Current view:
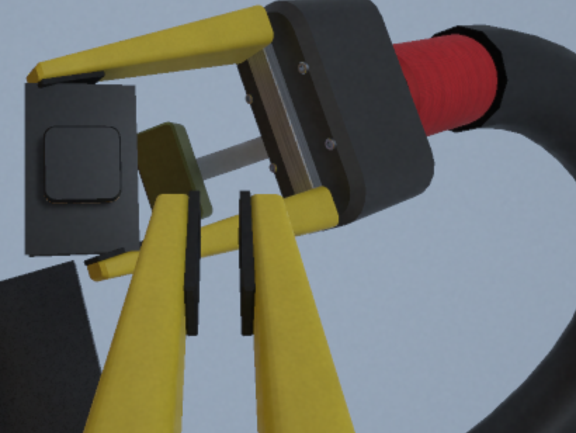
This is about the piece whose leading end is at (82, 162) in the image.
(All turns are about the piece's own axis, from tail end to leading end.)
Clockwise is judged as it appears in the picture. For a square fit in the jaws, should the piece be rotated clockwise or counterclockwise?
Counterclockwise
